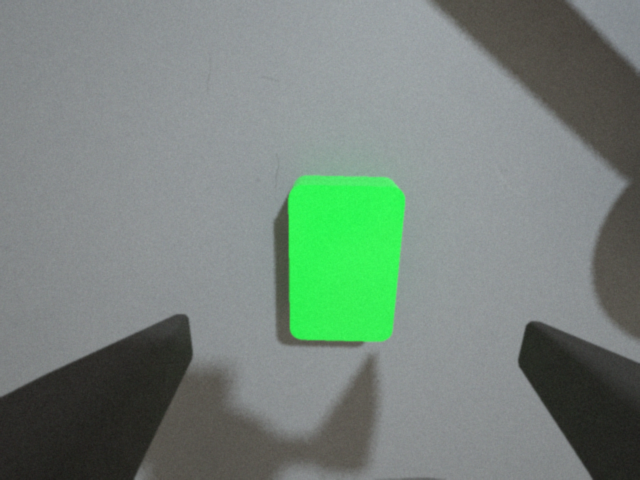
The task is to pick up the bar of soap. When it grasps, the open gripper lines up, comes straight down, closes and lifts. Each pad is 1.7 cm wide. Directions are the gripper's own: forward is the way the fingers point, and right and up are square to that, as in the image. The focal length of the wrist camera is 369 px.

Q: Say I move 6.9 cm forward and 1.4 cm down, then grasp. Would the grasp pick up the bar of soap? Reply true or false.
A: true
